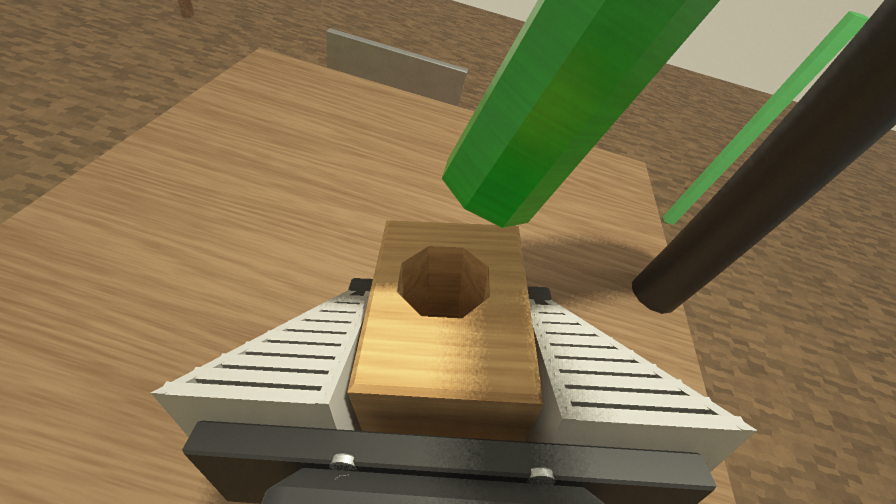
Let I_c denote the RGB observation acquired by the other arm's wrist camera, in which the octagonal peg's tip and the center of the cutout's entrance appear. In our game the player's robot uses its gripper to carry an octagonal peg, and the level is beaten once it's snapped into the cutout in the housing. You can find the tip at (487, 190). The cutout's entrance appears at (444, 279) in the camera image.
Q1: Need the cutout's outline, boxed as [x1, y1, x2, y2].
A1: [397, 246, 490, 318]
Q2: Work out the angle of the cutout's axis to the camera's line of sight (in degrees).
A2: 39.4 deg
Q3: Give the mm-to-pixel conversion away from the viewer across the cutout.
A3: 3.3
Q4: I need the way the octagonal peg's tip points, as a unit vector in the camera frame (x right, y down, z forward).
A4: [-0.42, 0.63, 0.65]
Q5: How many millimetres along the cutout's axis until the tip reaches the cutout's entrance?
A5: 19.2 mm
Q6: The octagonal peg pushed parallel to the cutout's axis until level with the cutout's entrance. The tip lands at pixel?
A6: (479, 250)
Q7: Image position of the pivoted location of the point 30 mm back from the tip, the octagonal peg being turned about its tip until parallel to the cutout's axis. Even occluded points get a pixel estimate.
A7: (505, 42)
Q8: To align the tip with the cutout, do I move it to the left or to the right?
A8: Left
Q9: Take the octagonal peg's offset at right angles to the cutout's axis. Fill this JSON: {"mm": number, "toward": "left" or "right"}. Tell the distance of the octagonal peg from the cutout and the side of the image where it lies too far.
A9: {"mm": 8.2, "toward": "right"}
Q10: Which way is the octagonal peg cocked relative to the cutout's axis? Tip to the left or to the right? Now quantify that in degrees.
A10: Left, 24.7 deg
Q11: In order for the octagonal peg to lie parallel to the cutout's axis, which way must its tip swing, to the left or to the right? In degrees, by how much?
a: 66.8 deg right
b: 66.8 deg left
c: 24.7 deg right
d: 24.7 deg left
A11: c
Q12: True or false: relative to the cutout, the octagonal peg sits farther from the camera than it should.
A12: True
